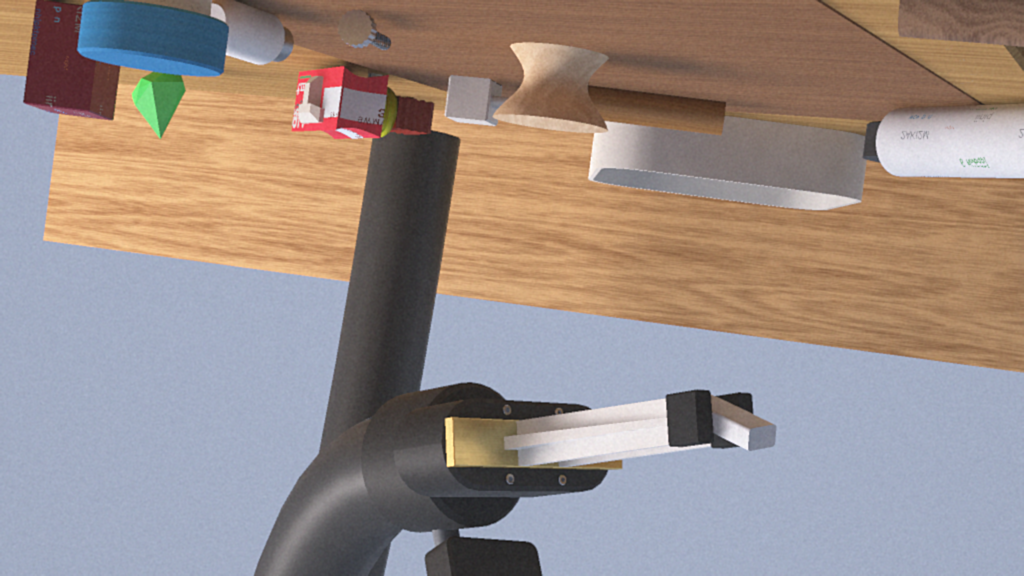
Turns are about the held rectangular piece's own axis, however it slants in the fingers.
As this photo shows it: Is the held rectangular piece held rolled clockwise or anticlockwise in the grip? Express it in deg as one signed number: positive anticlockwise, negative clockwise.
13
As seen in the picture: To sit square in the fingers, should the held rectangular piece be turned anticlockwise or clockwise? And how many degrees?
13° clockwise
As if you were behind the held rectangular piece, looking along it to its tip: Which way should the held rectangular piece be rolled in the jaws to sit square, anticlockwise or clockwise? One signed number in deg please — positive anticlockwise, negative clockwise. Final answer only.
13
